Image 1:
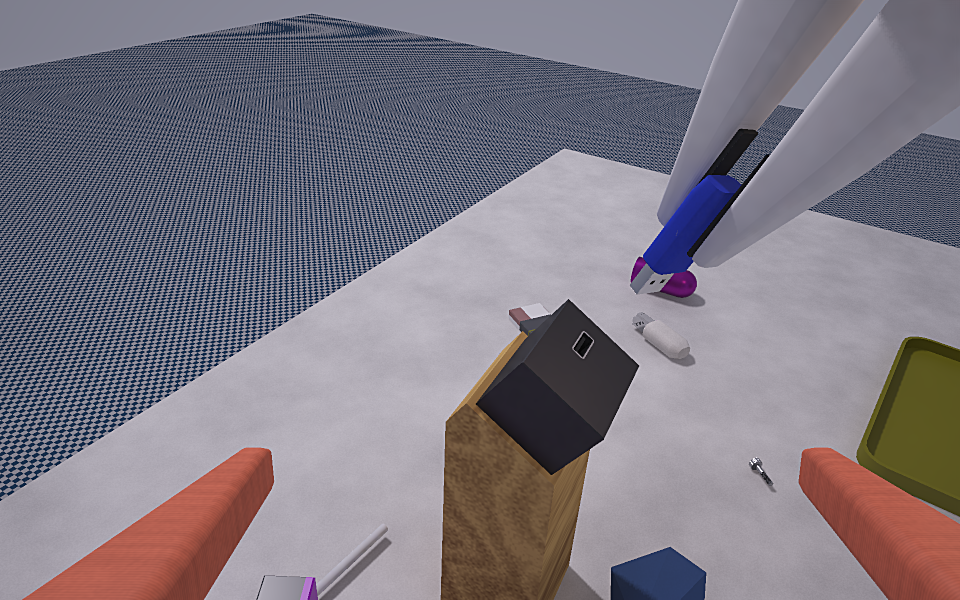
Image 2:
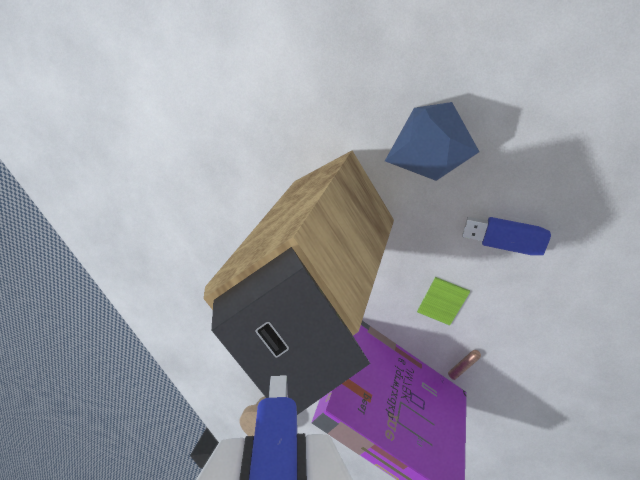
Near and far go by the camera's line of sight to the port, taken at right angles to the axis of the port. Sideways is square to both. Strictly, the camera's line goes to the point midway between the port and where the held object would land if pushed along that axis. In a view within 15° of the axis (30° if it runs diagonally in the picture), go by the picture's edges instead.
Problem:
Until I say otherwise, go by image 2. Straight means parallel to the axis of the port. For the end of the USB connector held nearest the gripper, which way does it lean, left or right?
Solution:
left

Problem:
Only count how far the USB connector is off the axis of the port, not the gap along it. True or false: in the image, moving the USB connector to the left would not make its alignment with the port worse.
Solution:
False

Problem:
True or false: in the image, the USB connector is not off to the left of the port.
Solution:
False

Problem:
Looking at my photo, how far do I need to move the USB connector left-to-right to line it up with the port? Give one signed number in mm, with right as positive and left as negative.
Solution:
+1.3 mm

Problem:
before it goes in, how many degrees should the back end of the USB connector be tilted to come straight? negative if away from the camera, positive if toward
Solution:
+4.2°

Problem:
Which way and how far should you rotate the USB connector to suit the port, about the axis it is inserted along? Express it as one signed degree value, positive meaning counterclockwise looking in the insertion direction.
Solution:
+31.3°

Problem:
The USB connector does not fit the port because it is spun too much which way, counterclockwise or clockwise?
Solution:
clockwise

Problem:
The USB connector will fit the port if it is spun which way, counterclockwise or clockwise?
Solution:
counterclockwise
